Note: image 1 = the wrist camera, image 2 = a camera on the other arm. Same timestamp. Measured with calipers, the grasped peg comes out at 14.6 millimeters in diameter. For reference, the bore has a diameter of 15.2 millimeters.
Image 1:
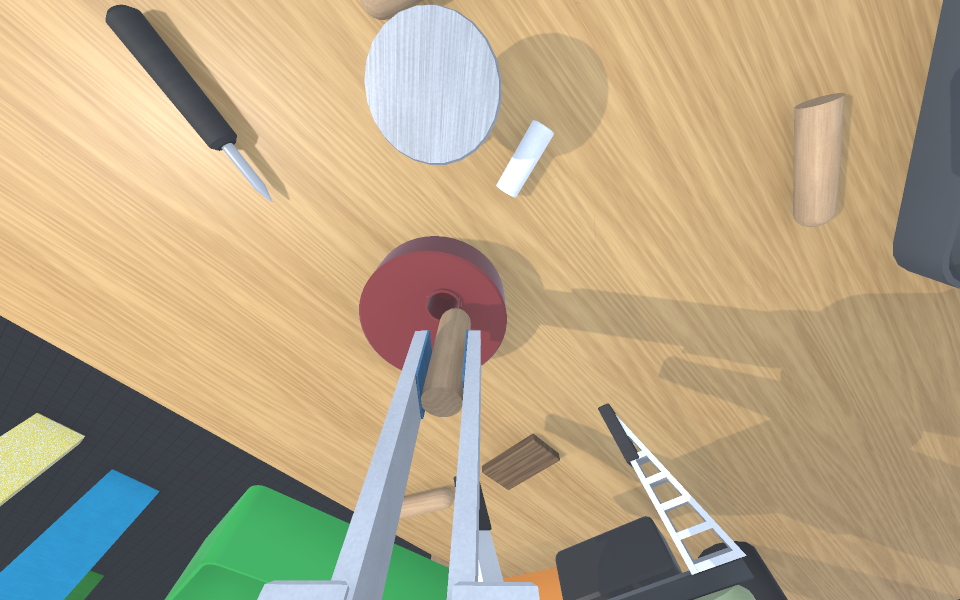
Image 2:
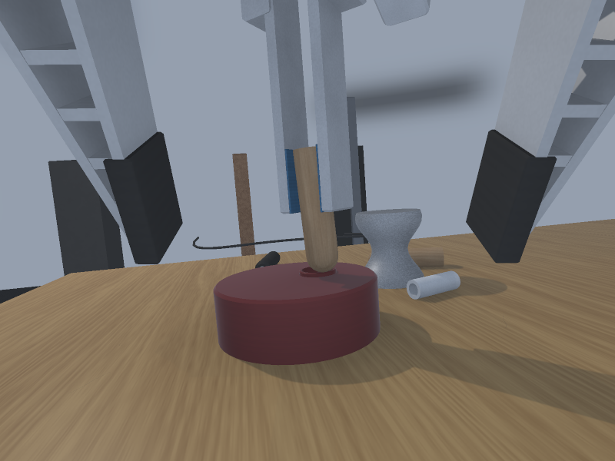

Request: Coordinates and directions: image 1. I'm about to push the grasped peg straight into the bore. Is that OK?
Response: No. Tilt the grasped peg's tail end 3.2° closer to the camera, pivoting on its tip. Shift the grasped peg 0.7 cm left and 0.3 cm closer to the camera. Then push it straight in.
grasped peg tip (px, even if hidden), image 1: [456, 315]
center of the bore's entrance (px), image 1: [443, 306]
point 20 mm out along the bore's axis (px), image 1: [438, 329]
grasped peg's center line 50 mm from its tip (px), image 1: [443, 391]
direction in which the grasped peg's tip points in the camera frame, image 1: [0.04, -0.51, 0.86]
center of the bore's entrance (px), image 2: [317, 269]
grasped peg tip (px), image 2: [324, 271]
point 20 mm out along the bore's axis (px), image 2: [314, 227]
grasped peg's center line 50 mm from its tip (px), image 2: [310, 160]
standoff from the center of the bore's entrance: 0.0 cm
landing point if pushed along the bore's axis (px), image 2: [324, 271]
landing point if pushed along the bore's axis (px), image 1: [456, 315]
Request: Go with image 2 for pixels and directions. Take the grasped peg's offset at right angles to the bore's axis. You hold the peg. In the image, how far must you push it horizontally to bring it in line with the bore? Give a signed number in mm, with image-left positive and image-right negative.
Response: +3 mm
